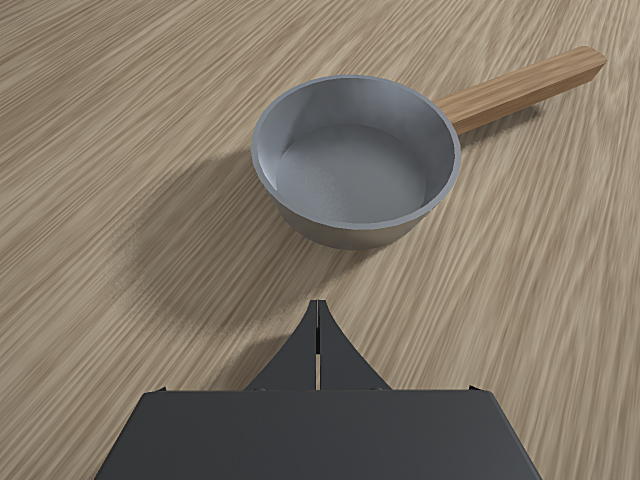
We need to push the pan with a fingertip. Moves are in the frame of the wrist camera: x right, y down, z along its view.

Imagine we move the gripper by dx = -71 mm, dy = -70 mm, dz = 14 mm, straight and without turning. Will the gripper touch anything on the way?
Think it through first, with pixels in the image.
Path of the gripper's tip: (317, 311) to (189, 179)
Height above the table: 9 mm to 30 mm
Nothing is in the way.
Answer: No

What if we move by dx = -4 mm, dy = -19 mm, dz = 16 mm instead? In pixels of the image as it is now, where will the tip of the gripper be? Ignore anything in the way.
(311, 271)

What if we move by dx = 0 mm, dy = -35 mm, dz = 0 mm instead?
(317, 243)
